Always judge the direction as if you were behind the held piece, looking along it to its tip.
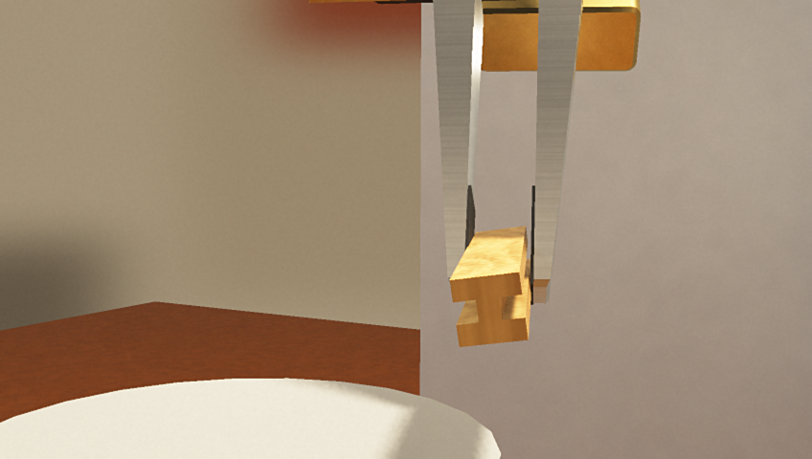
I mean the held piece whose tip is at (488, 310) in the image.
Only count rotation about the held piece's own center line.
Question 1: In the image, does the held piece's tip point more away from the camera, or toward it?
Toward

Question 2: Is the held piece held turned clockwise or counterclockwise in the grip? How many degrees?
Clockwise, 8°

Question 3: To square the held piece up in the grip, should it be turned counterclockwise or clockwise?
Counterclockwise
